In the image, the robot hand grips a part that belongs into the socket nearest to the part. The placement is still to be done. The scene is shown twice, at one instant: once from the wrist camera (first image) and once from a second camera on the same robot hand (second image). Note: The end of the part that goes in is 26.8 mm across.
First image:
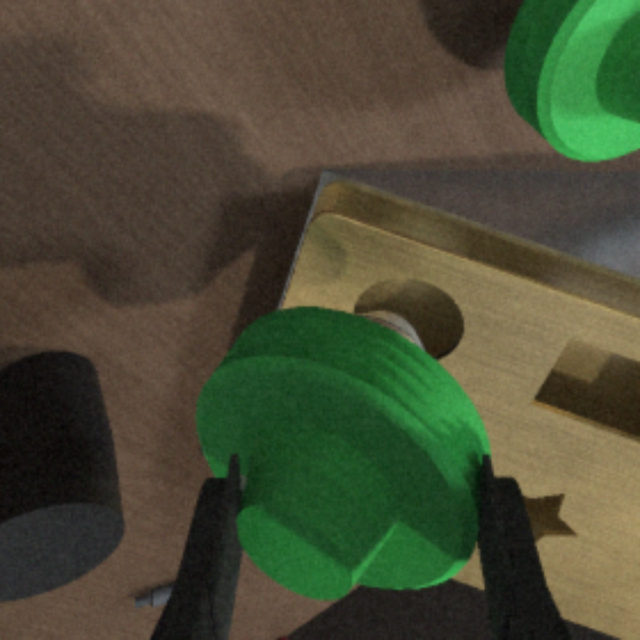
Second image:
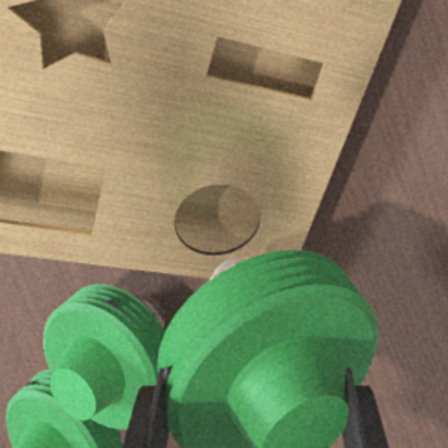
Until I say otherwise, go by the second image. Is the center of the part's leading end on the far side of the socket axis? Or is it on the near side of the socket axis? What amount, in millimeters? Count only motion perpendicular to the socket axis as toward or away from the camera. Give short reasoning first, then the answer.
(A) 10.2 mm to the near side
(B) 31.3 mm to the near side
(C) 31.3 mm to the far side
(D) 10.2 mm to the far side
The second image: tip at (233, 275), socket at (218, 221)
The first image: tip at (389, 335), socket at (407, 322)
Let g be the gap along the axis, d the offset away from the second image's camera, and s the offset to the right in the second image
s ≈ 2.8 mm
In the second image it looks 17.4 mm out along the axis: 0.61 g + 0.79 d - 0.01 s = 17.4
In the first image it looks 3.5 mm out along the axis: 0.69 g - 0.72 d + 0.1 s = 3.5
Solving: g = 15.3 mm, d = 10.2 mm
=> D
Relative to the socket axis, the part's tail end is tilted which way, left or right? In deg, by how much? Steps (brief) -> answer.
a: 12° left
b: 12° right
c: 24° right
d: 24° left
Tip at (233, 275)
50 mm back along its center line: (303, 425)
If it were straight, that would be at (257, 438)
The difference has a component of 47.5 px right
At about 4.39 px/mm, that's 47.5 / 4.39 = 10.8 mm
Its tail end leans asin(10.8 / 50) = 12° that way, so its tip points left
=> b
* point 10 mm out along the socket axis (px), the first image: (404, 351)
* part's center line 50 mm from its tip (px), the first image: (297, 542)
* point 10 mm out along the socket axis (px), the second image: (220, 240)
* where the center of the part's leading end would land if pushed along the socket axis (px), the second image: (229, 243)
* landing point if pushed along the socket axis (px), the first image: (395, 291)
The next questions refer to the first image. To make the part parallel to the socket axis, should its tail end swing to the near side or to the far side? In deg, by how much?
near side, 1°
